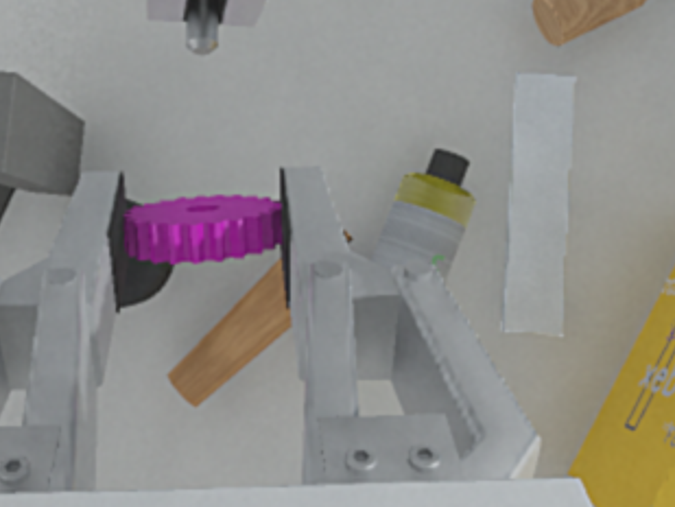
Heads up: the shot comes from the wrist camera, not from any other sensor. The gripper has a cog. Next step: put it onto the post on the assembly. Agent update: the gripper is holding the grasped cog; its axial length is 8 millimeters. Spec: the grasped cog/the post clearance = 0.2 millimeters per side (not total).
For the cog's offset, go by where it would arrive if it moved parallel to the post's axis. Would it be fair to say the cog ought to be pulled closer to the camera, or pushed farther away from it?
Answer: pulled
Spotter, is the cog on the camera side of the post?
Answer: No
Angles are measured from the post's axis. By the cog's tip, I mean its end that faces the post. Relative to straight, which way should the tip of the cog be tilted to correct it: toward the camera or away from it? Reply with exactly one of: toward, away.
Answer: away
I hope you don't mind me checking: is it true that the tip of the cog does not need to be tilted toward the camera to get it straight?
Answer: Yes
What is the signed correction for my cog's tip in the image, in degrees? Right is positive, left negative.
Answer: 4°
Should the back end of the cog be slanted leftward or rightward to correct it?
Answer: It should be slanted leftward.
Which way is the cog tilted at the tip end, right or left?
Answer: Left
